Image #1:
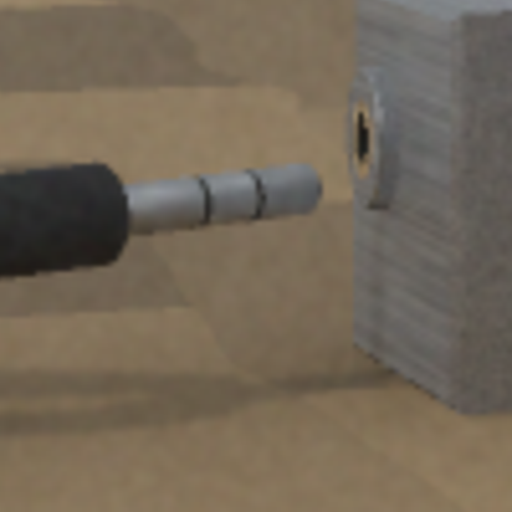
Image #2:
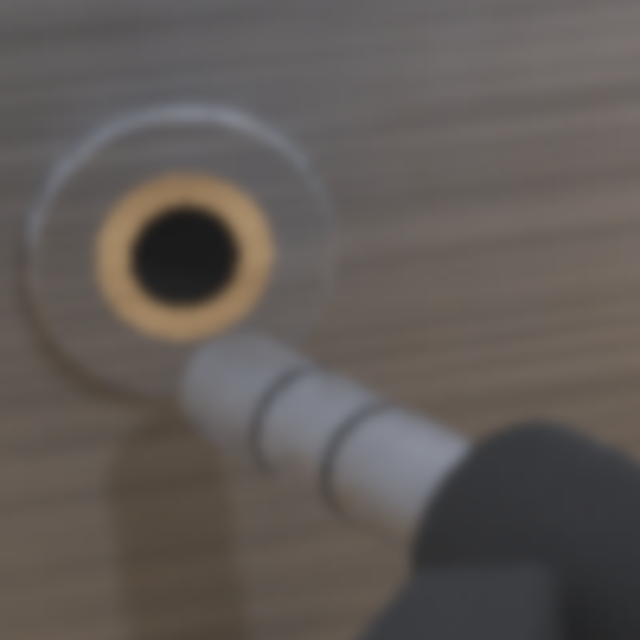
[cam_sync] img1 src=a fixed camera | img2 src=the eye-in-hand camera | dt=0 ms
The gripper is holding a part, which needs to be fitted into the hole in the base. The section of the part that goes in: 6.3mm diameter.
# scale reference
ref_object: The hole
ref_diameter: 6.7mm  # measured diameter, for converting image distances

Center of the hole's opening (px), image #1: [362, 139]
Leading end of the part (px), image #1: [311, 188]
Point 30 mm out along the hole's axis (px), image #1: [116, 150]
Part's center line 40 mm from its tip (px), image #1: [26, 223]
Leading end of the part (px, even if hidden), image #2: [225, 380]
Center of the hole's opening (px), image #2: [185, 257]
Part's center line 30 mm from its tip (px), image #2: [518, 543]
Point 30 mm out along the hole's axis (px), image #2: [232, 437]
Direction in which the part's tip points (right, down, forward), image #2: [-0.64, -0.18, 0.75]
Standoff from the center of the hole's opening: 7 mm
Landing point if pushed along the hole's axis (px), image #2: [215, 344]
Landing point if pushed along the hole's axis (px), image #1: [364, 185]
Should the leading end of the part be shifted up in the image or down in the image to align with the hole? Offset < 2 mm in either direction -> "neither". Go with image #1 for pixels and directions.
Up
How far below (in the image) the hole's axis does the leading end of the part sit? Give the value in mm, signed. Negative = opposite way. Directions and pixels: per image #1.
6
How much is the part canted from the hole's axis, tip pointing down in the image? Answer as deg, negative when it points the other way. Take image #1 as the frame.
-3
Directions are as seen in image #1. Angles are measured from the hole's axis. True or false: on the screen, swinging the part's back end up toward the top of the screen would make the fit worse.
False
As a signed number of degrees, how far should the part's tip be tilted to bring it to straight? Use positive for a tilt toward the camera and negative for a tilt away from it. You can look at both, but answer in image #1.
+22°
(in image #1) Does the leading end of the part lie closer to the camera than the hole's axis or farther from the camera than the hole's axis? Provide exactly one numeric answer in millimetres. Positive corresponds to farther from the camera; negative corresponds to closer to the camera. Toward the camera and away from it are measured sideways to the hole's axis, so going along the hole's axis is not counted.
0
